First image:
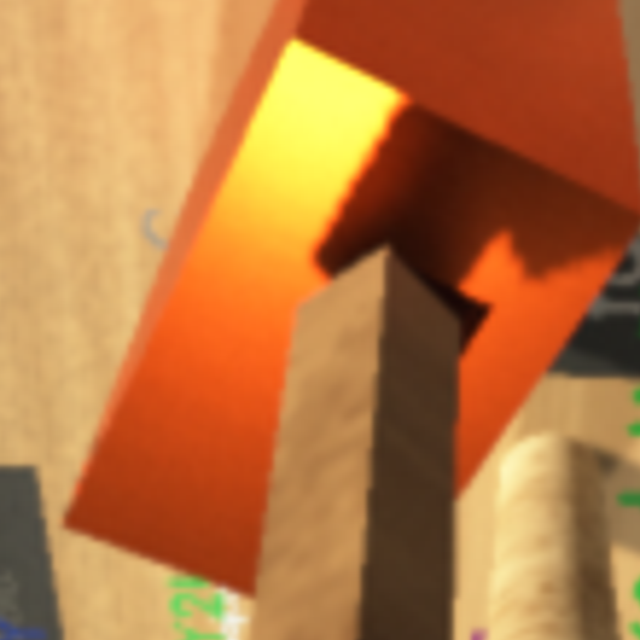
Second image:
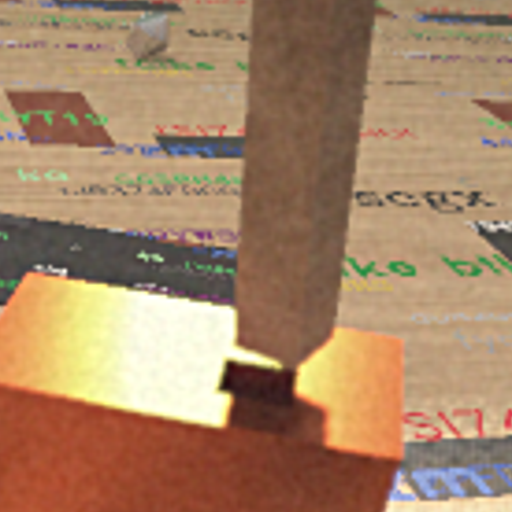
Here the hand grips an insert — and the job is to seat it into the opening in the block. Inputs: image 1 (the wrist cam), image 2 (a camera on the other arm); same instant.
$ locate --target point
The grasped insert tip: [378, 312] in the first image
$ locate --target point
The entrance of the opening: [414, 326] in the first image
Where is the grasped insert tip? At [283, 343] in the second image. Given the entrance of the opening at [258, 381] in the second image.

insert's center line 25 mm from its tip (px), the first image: [358, 571]
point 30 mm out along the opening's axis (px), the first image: [384, 594]
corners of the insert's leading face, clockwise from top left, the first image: [295, 303], [386, 246], [459, 321], [371, 373]
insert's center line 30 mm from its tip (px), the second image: [307, 80]
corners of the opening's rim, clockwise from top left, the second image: [224, 355], [300, 369], [294, 408], [213, 393]
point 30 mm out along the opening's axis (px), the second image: [310, 119]
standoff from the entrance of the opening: 3.5 mm
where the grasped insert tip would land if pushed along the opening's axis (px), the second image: [277, 369]
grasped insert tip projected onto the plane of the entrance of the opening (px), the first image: [382, 287]
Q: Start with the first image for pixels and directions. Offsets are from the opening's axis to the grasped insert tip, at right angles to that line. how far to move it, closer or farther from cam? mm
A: farther, 3.1 mm
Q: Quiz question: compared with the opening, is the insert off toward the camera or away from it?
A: Toward it
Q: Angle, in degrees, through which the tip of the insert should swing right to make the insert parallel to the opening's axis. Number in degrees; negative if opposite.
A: 2.3
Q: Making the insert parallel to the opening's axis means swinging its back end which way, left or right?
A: left
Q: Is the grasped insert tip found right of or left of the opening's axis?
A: left
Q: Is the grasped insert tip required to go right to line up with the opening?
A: yes
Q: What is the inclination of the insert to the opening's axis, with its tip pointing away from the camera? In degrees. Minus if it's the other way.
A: -6.9
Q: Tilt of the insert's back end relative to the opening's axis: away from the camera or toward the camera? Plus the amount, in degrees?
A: away, 6.9°
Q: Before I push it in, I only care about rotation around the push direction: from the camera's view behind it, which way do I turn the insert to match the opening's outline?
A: Counterclockwise
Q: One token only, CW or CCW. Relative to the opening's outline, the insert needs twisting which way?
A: CCW
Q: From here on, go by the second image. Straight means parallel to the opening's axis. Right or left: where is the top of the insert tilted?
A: left
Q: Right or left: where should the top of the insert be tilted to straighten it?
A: right
